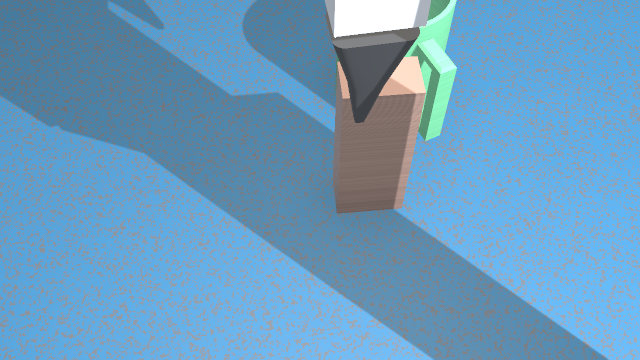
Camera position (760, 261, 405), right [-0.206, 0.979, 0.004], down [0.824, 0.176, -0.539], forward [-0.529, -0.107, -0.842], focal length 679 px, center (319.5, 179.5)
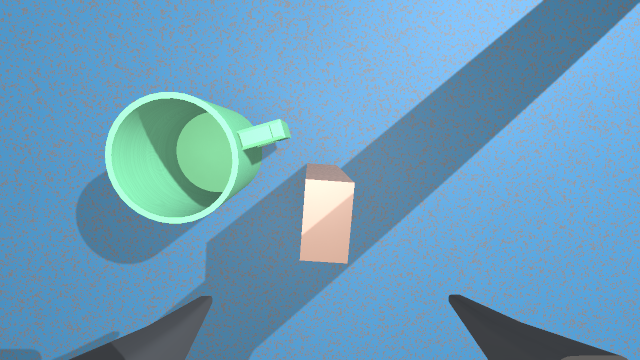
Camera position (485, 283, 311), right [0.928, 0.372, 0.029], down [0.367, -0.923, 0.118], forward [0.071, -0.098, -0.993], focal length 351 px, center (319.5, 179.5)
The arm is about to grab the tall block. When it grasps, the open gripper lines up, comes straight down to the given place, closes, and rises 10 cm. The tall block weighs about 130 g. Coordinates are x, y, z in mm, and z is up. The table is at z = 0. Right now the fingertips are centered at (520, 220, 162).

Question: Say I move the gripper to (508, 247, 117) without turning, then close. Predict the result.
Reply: It's held firmly, and lifts cleanly.

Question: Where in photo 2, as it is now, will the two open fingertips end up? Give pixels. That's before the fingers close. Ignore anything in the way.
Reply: (230, 213) and (417, 214)

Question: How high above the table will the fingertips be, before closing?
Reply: 117 mm

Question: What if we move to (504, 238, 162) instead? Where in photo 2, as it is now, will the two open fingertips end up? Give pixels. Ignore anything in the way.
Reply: (190, 250) and (431, 249)

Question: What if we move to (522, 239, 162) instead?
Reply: (232, 263) and (471, 262)
